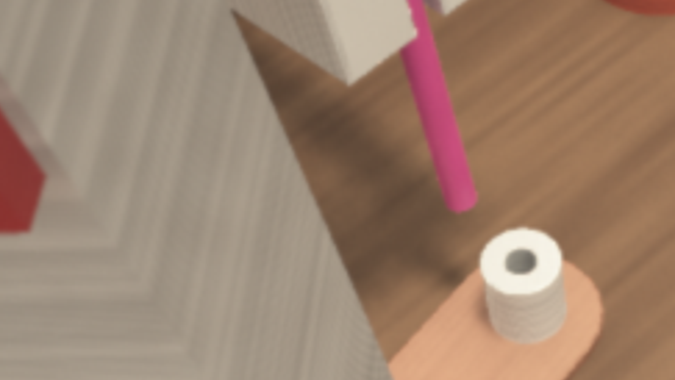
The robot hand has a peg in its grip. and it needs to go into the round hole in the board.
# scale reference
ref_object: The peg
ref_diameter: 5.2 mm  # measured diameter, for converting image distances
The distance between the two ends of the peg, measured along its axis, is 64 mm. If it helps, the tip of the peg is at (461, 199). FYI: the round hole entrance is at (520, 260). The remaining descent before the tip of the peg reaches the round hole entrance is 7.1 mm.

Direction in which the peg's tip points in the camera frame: [0.11, 0.59, 0.80]
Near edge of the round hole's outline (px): (523, 273)
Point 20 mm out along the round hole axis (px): (509, 181)
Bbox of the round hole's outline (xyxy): [504, 246, 537, 273]
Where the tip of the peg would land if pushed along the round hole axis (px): (466, 226)
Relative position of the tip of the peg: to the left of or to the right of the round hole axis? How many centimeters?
Left, 0.78 cm
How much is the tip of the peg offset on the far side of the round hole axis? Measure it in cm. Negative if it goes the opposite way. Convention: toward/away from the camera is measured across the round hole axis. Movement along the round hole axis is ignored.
0.85
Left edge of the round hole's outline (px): (504, 262)
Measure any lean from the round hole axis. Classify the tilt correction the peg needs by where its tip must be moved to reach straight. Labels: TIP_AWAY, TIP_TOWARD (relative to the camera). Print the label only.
TIP_AWAY
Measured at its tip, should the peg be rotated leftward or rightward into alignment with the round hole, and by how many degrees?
Leftward, 4°
